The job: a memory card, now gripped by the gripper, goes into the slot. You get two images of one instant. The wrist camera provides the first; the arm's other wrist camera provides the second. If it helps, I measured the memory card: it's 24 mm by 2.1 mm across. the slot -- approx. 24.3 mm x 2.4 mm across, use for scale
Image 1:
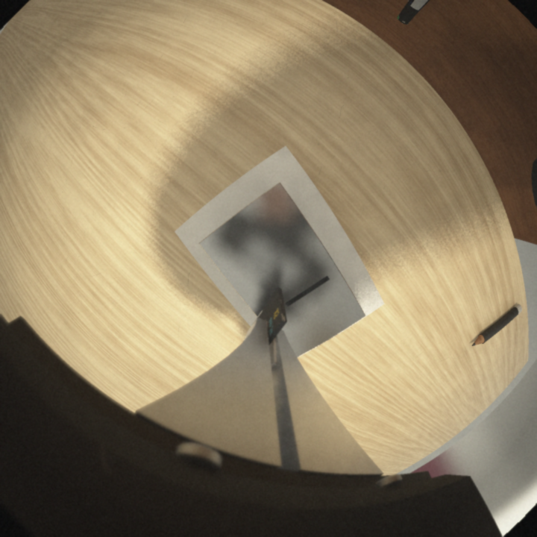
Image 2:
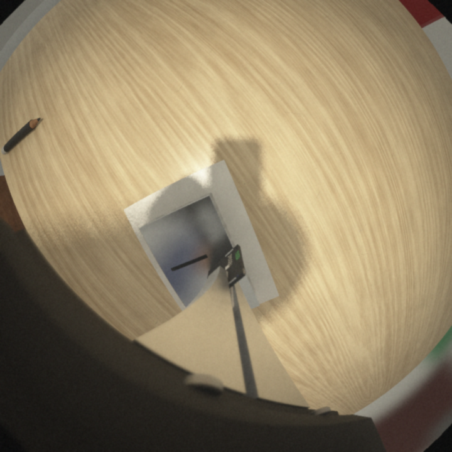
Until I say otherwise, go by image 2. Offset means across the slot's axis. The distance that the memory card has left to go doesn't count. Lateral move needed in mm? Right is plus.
-19.9 mm

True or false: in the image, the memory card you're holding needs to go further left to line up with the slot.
True

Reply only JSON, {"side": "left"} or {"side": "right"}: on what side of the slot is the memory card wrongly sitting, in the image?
{"side": "right"}

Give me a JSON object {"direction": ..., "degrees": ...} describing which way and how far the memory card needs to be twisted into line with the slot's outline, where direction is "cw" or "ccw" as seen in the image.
{"direction": "cw", "degrees": 22}

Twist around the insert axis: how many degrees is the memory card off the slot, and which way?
22°, counterclockwise

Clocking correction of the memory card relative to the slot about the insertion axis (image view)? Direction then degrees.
CW 22 deg

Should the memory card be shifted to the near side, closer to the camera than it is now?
No
